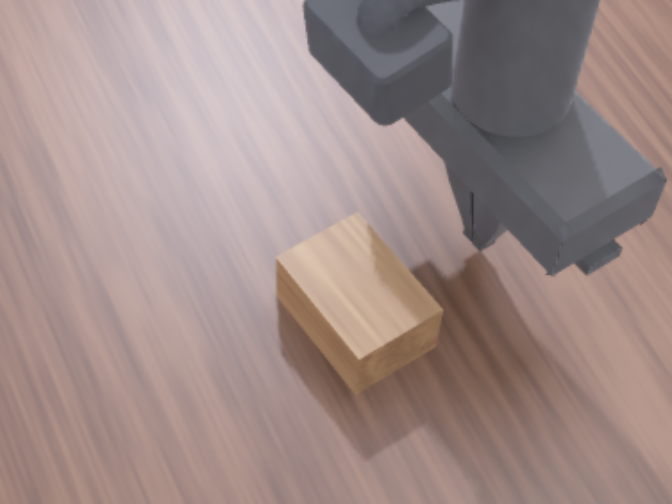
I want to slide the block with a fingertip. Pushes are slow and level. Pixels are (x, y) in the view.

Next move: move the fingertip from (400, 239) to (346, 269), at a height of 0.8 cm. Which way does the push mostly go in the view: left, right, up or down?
left

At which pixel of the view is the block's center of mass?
(356, 302)

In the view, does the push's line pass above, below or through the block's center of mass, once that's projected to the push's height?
Above it

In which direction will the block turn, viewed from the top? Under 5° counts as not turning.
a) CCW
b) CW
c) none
a
